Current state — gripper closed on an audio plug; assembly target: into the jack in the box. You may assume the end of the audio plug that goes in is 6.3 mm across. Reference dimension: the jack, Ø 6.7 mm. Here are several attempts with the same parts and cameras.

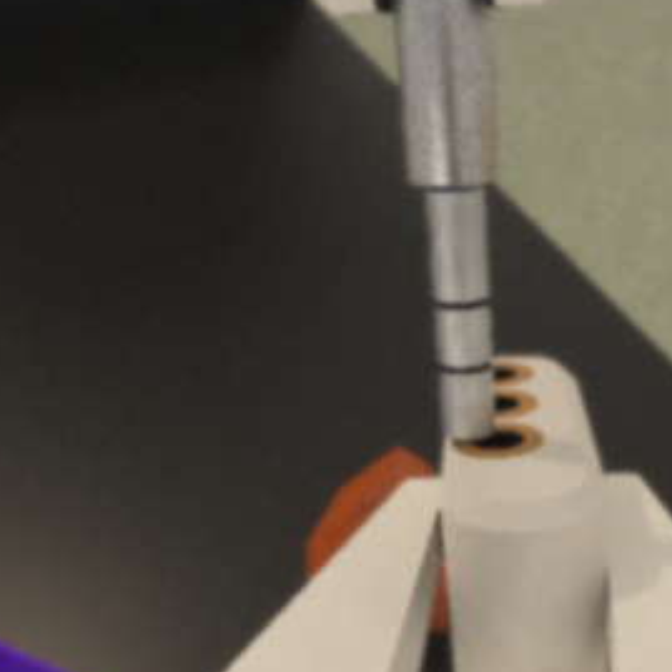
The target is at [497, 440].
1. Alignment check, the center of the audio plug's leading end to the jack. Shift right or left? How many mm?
3.4 mm right
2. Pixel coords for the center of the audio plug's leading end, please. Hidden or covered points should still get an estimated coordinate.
[469, 436]

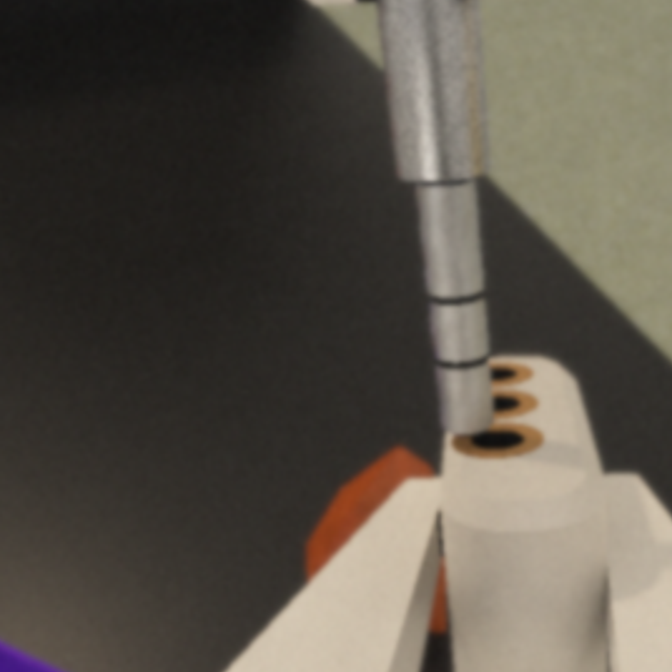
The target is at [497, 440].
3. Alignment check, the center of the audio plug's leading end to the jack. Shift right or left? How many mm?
3.5 mm right
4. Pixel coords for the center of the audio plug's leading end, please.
[468, 429]

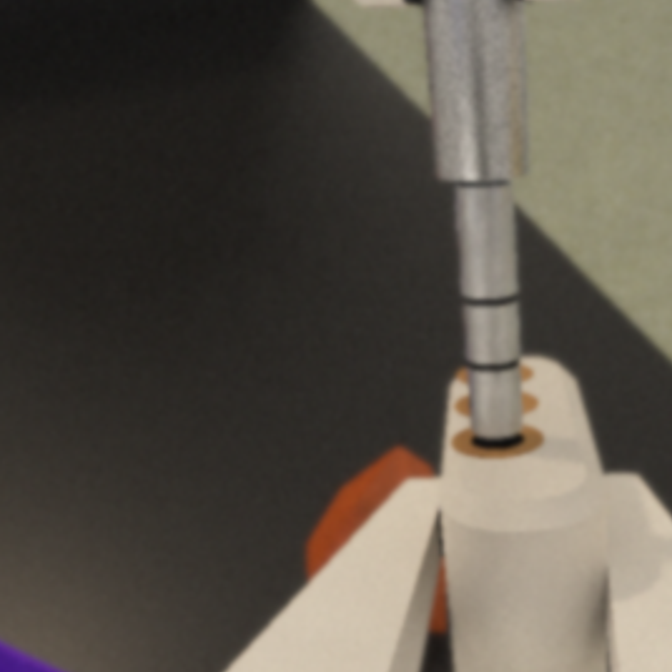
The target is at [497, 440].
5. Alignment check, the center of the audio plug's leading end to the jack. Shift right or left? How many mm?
0.0 mm
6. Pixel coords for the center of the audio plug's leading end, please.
[497, 434]

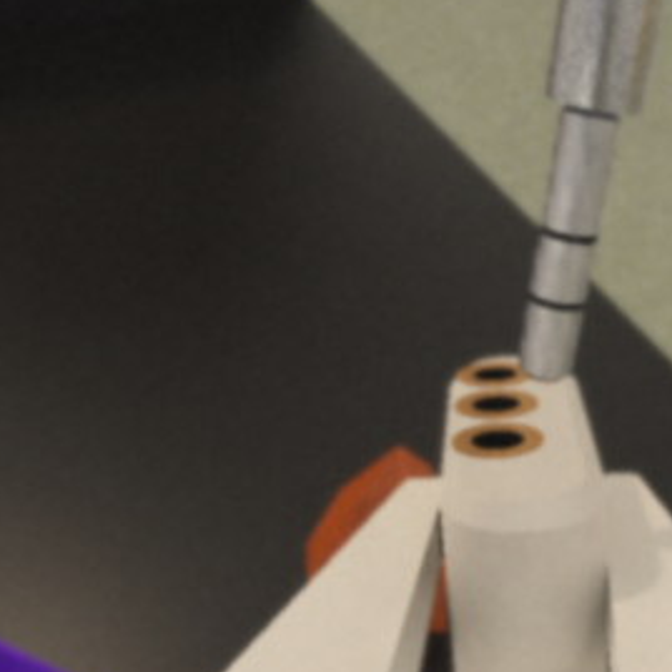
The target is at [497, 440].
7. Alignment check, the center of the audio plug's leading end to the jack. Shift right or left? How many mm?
5.8 mm left
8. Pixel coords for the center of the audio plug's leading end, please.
[543, 375]

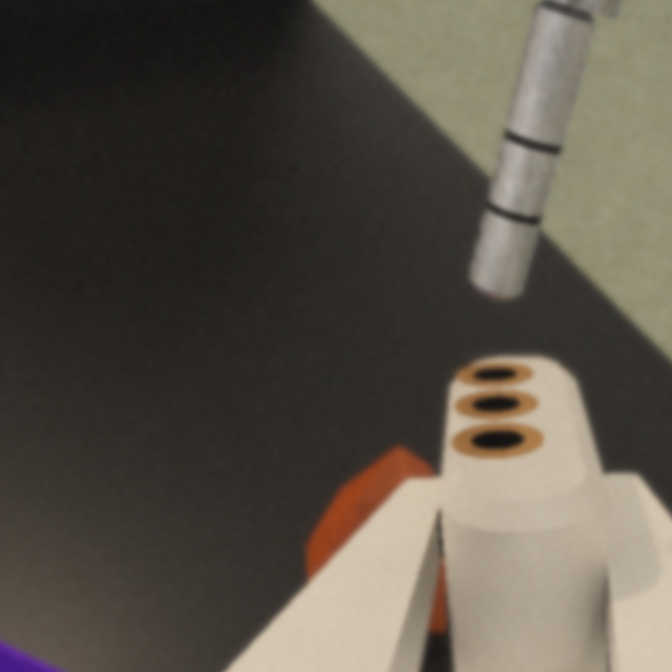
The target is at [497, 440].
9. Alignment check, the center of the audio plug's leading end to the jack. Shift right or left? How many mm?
0.5 mm left
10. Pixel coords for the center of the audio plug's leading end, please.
[493, 291]

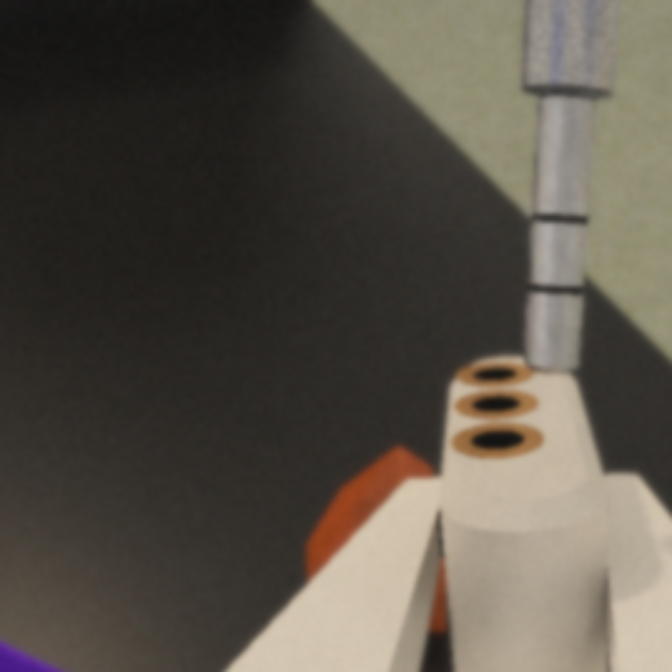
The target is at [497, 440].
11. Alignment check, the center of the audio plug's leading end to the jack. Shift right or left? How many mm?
6.7 mm left
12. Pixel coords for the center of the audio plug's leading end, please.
[550, 372]

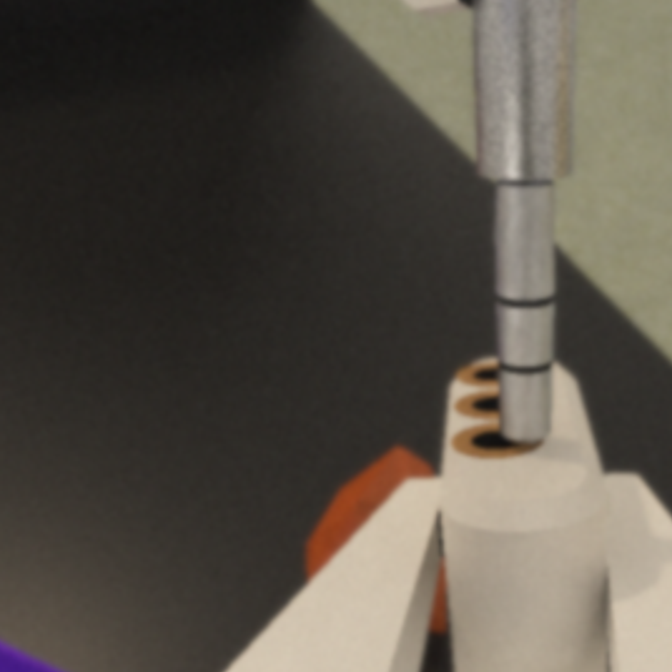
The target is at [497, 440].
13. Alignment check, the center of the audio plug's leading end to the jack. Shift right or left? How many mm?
3.4 mm left
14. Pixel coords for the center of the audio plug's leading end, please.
[525, 436]

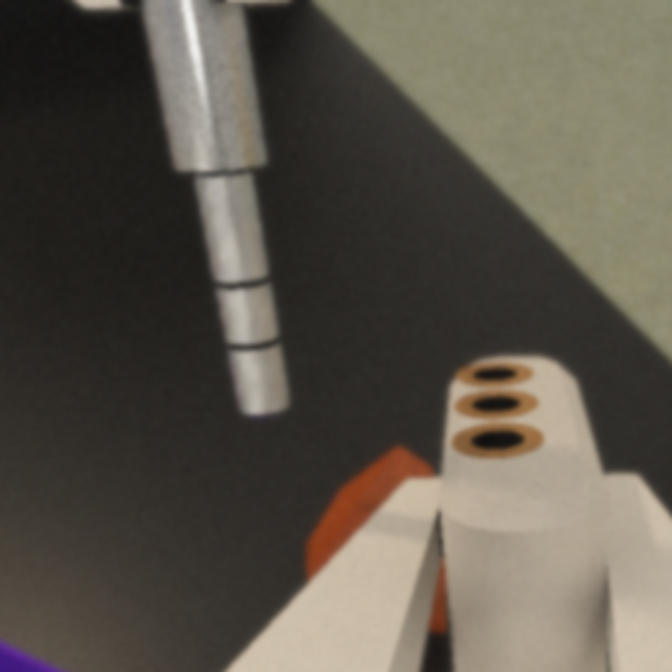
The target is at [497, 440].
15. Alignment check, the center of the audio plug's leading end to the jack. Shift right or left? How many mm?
28.2 mm right
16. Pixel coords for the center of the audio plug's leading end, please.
[266, 411]
